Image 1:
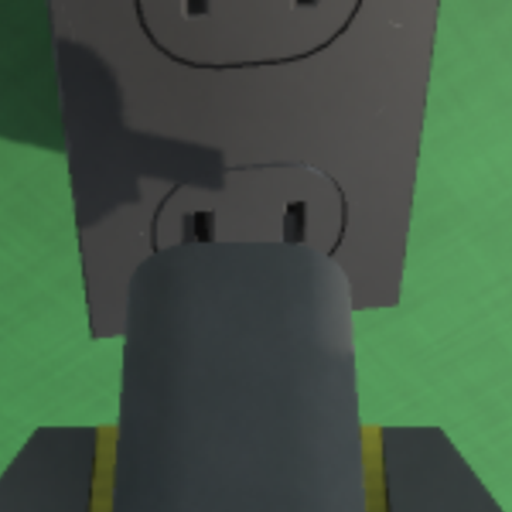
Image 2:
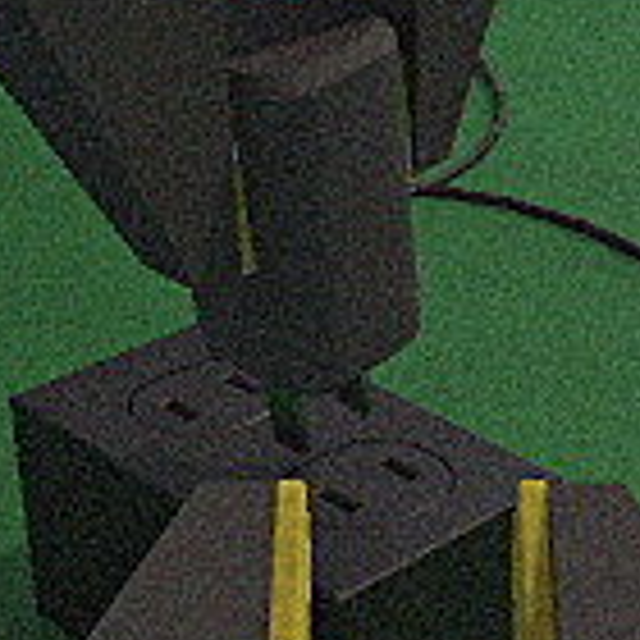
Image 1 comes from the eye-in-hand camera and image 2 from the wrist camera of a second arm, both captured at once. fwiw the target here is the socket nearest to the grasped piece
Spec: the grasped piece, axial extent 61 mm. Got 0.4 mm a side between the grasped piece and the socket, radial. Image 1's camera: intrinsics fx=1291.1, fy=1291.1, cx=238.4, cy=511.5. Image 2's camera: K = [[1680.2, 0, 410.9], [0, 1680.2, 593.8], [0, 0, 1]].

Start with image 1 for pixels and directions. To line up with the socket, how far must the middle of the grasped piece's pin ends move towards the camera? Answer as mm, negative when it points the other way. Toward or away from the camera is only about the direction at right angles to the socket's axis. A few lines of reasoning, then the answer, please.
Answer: Image 1: tip at [238, 230], socket at [249, 229]
Image 2: tip at [323, 427], socket at [368, 483]
Let g be the gap along the axis, d the offset away from image 1's camera, and s the offset to the right in image 1
s ≈ -1.4 mm
In image 1 it looks -0.1 mm out along the axis: 0.67 g + 0.74 d = -0.1
In image 2 it looks 8.1 mm out along the axis: 0.85 g - 0.31 d + 0.43 s = 8.1
Solving: g = 7.7 mm, d = -7.1 mm
=> -7.1
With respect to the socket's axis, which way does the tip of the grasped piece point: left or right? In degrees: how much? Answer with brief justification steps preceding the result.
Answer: Tip at [238, 230]
30 mm back along its center line: [238, 409]
If it were straight, that would be at [278, 404]
The difference has a component of 39.1 px left
At about 8.71 px/mm, that's 39.1 / 8.71 = 4.5 mm
Its rear end leans asin(4.5 / 30) = 9° that way, so its tip points right
=> Right, 9°
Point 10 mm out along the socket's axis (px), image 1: [261, 279]
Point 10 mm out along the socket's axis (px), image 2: [368, 424]
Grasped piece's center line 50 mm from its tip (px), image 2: [280, 111]
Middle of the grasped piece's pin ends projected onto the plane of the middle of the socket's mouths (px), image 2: [324, 472]
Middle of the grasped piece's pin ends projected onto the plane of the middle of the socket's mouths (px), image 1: [230, 191]
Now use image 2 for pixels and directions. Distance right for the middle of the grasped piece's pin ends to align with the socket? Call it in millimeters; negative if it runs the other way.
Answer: +6.5
